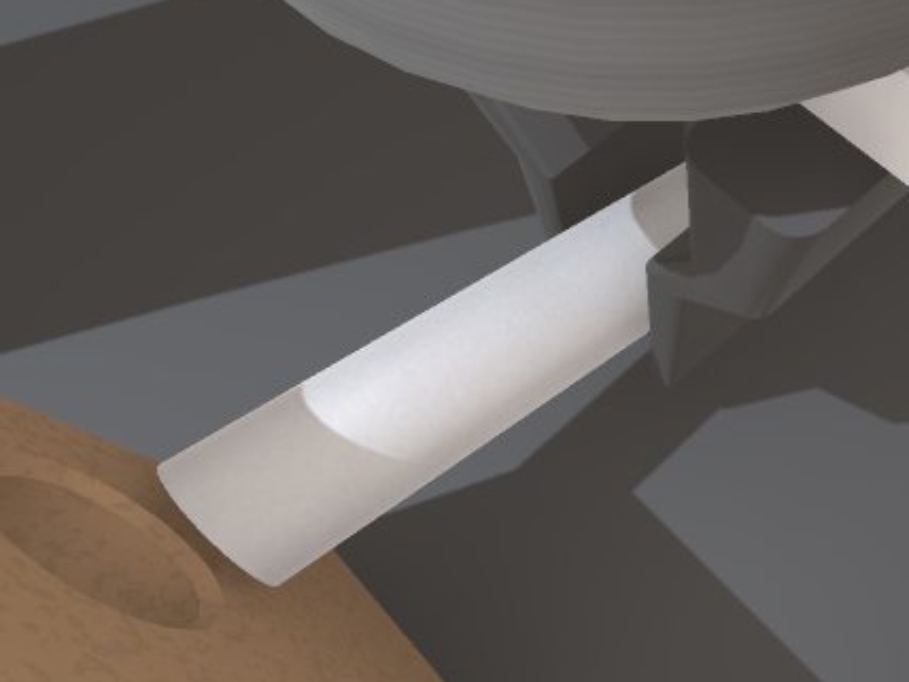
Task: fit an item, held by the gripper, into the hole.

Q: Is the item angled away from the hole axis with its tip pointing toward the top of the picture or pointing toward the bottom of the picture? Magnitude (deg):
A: Up, 7 degrees
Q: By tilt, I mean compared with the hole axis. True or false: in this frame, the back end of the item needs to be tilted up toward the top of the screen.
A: True
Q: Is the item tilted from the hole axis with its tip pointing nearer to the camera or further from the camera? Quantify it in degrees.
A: Nearer, 6 degrees
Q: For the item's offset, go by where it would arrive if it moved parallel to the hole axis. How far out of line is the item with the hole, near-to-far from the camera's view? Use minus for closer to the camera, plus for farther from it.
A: +13.8 mm
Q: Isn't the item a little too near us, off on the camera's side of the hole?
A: No
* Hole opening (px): (116, 543)
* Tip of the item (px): (222, 527)
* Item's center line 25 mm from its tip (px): (432, 394)
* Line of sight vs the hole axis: 68 degrees
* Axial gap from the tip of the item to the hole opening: 1.4 mm
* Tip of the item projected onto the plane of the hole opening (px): (210, 536)
